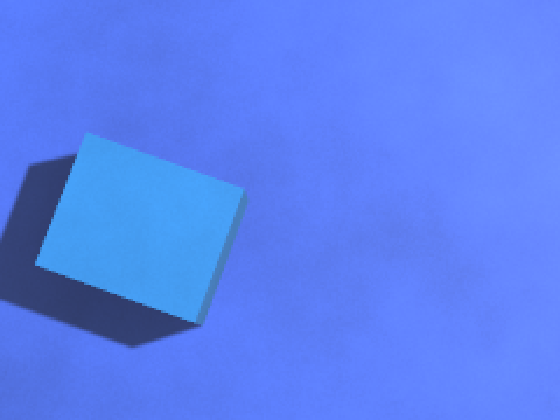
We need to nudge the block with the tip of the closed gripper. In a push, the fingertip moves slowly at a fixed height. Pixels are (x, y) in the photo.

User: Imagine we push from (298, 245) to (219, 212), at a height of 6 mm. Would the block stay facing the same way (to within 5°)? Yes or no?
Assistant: No
